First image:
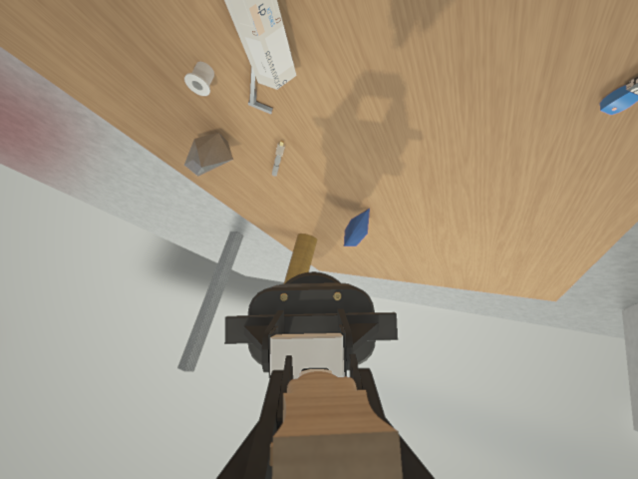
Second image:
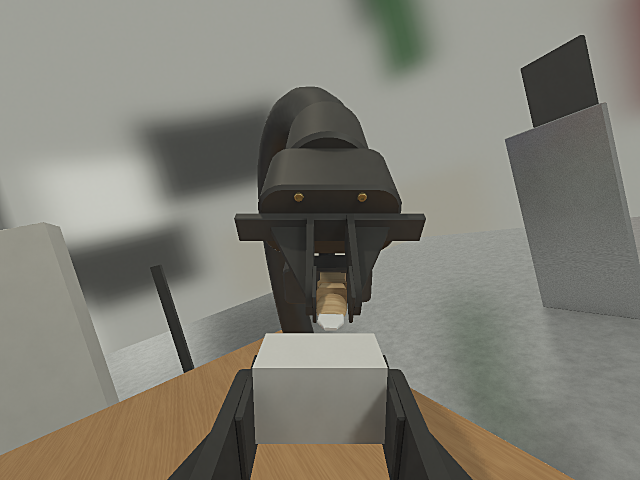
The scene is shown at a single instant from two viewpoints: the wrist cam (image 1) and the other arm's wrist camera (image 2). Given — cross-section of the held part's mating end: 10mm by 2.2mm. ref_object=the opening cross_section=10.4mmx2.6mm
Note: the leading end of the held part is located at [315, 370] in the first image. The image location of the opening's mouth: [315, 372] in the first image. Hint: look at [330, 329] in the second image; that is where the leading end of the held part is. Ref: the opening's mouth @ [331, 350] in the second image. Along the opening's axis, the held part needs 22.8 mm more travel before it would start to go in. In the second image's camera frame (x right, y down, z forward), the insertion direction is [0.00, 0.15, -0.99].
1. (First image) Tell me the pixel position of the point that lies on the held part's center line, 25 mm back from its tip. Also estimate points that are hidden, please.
[320, 392]
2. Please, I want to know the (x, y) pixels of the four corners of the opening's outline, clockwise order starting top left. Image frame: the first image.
[302, 369], [328, 368], [328, 376], [302, 376]
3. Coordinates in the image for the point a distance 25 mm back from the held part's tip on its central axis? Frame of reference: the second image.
[331, 302]
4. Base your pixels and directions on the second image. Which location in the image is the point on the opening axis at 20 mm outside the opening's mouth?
[329, 319]
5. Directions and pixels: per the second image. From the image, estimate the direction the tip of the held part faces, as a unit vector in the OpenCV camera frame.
[-0.06, 0.15, -0.99]
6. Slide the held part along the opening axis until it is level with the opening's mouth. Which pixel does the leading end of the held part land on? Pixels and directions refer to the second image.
[333, 367]
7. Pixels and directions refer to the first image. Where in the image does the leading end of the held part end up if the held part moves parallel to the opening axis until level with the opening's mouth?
[316, 359]
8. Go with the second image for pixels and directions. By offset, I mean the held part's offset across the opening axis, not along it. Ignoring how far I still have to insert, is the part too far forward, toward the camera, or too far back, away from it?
It's too far back.
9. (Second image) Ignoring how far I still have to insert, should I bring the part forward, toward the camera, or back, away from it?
I should bring it forward.
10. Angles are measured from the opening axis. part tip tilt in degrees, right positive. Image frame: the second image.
-3
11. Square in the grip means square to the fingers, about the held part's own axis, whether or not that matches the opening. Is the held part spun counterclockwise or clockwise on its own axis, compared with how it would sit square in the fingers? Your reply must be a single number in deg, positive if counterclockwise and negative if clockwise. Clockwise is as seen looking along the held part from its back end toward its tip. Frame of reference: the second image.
0
